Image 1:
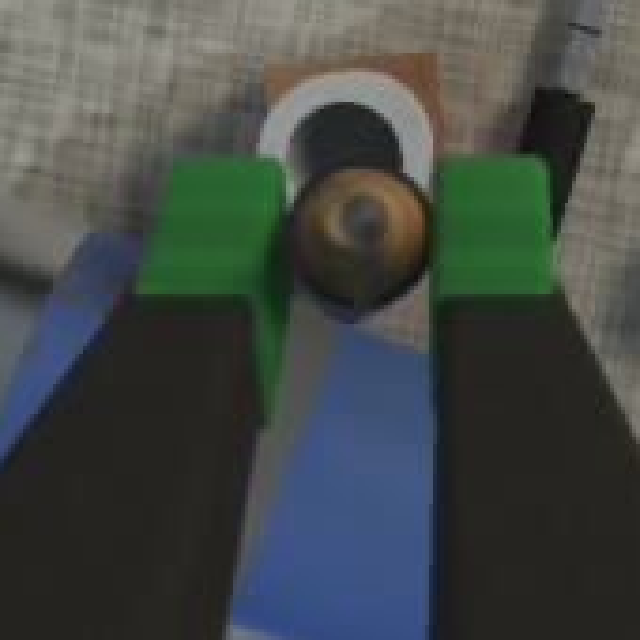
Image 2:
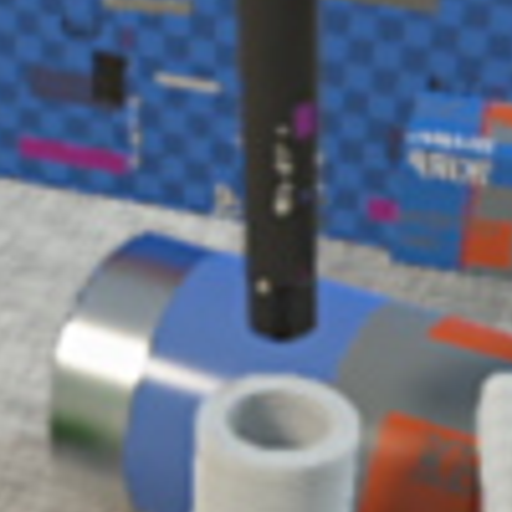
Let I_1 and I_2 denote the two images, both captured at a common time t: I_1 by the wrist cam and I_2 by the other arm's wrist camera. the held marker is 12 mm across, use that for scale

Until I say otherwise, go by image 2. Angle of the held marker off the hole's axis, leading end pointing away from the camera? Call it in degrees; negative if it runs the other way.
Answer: 10
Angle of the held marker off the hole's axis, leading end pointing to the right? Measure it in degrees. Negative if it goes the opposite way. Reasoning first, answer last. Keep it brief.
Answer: Leading end at [282, 323]
50 mm back along its center line: [277, 64]
If it were straight, that would be at [303, 37]
The difference has a component of 23.6 px to the left
At about 6.8 px/mm, that's 23.6 / 6.8 = 3.5 mm
Its back end leans asin(3.5 / 50) = 4° that way, so its leading end points to the right
So: 4
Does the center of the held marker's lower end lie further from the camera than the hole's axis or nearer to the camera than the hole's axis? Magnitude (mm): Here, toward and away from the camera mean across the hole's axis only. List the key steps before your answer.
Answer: Leading end at [282, 323], hole at [278, 419]
Gap along the axis ≈ 7.4 mm
Pushed straight in, it lands at [279, 360]
Its miss has a component of 59.1 px further from the camera
Scale that way ≈ 3.37 px/mm
Offset = 59.1 / 3.37 = 17.5 mm
So: Further, 17.5 mm
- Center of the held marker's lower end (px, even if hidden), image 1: [350, 282]
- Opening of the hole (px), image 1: [344, 159]
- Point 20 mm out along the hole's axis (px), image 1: [335, 169]
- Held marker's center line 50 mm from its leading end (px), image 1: [353, 267]
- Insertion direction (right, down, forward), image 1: [-0.06, -0.15, 0.99]
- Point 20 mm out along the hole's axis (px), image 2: [287, 312]
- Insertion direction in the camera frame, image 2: [-0.06, 0.82, 0.57]
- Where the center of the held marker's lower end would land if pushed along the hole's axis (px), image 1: [352, 275]
